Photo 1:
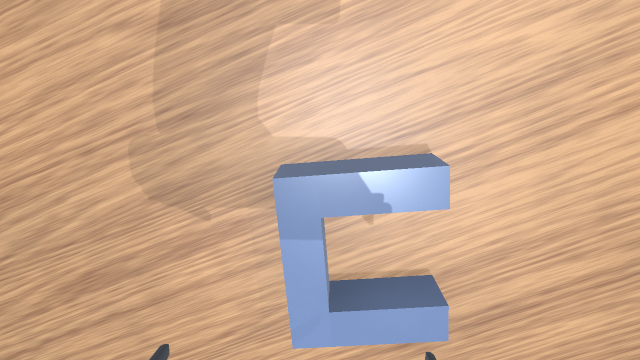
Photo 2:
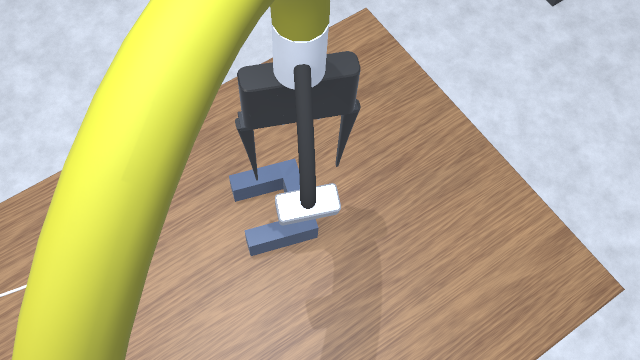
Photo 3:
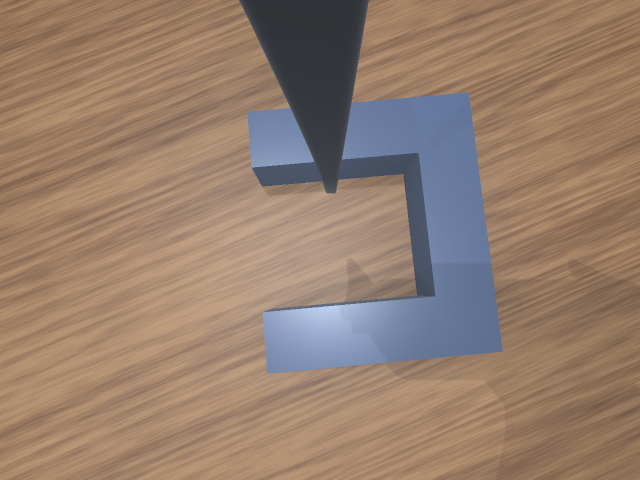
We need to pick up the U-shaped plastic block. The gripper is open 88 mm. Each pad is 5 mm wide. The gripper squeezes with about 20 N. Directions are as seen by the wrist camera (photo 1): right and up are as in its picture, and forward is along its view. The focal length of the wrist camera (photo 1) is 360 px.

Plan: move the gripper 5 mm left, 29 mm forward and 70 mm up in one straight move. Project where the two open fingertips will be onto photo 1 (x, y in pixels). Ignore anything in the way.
(185, 153) and (392, 157)

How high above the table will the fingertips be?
45 mm

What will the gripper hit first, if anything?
Nothing

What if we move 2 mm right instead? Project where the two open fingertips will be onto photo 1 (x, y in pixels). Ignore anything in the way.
(175, 349) and (431, 357)

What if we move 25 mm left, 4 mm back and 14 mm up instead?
(90, 311) and (353, 319)

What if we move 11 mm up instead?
(169, 318) and (425, 325)
